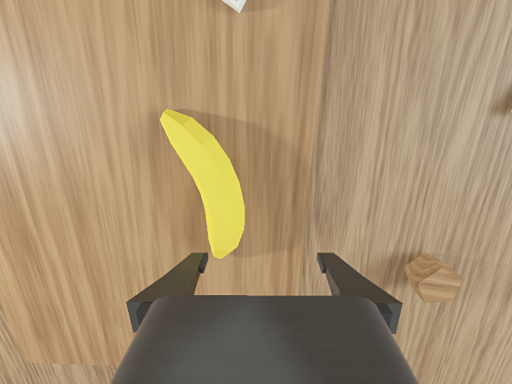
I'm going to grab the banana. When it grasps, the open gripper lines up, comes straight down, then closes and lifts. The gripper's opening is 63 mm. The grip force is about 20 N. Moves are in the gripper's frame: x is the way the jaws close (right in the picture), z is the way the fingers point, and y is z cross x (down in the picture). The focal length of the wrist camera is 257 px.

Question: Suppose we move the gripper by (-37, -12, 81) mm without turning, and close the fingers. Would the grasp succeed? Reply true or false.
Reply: true
